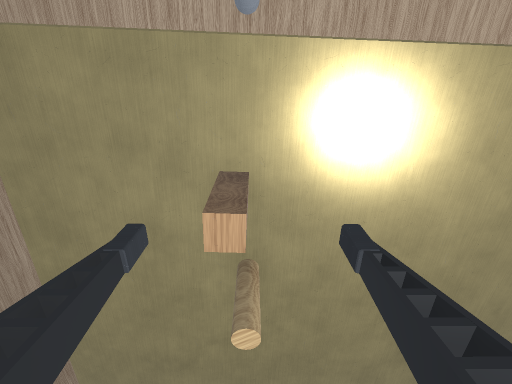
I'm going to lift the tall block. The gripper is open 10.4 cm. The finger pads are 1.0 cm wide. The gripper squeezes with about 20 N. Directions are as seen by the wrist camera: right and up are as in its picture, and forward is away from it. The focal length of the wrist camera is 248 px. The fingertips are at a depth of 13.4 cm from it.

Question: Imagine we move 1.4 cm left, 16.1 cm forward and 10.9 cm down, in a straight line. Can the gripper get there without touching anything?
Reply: Yes
